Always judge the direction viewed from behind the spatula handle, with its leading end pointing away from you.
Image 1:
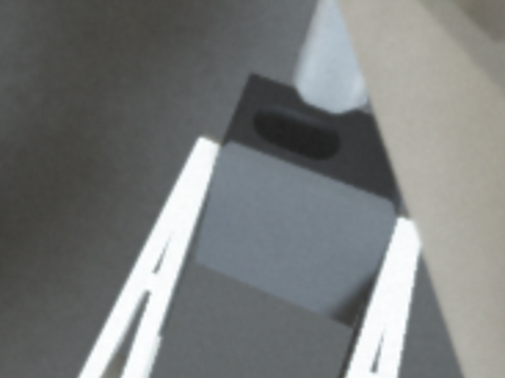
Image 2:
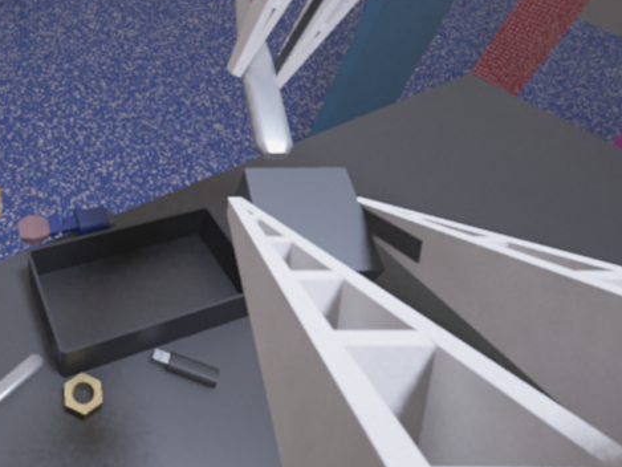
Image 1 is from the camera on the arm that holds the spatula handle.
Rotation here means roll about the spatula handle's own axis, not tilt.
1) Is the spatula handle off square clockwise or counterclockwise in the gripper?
clockwise
